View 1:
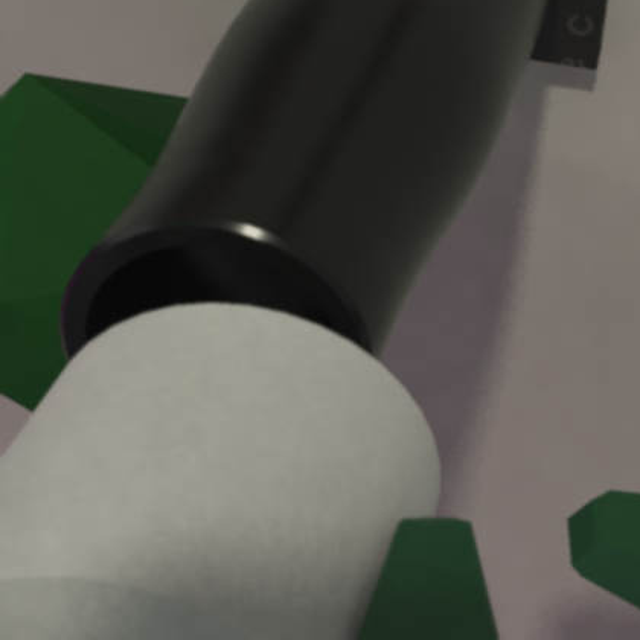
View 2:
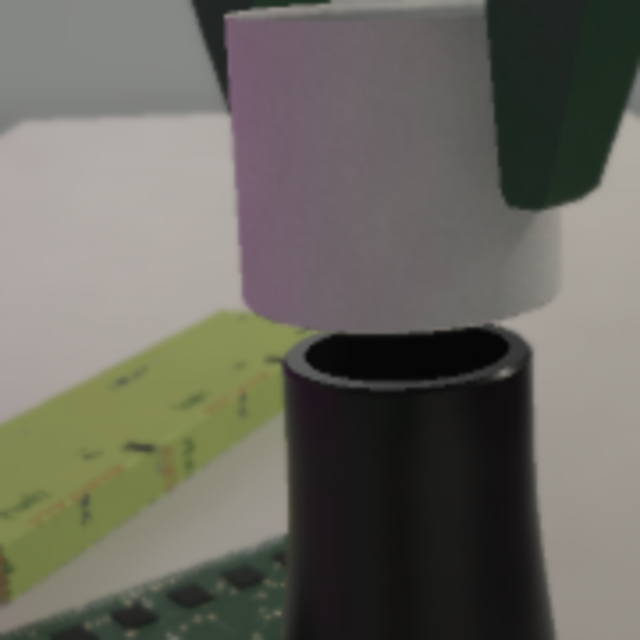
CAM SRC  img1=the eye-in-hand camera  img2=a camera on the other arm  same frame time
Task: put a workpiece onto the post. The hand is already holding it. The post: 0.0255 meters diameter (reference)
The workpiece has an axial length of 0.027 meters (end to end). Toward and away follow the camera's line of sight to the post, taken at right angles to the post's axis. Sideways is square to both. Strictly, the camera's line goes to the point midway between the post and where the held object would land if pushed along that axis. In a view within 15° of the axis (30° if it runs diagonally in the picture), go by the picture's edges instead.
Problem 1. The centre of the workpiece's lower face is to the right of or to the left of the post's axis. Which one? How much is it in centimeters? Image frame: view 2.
Left, 0.01 cm

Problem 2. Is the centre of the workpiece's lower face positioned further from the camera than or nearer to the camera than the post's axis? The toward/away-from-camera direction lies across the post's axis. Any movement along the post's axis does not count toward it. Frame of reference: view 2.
Nearer
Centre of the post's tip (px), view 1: (215, 351)
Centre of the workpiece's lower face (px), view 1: (246, 461)
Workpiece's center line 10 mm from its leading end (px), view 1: (199, 556)
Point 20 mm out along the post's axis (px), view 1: (112, 530)
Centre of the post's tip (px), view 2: (407, 349)
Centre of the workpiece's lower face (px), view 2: (403, 289)
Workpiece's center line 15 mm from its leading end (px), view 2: (397, 135)
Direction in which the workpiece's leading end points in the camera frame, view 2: [0.03, 0.98, 0.19]
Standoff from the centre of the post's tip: 0.80 cm
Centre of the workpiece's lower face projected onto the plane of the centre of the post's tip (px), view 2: (407, 369)
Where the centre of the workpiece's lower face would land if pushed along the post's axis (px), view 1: (278, 395)
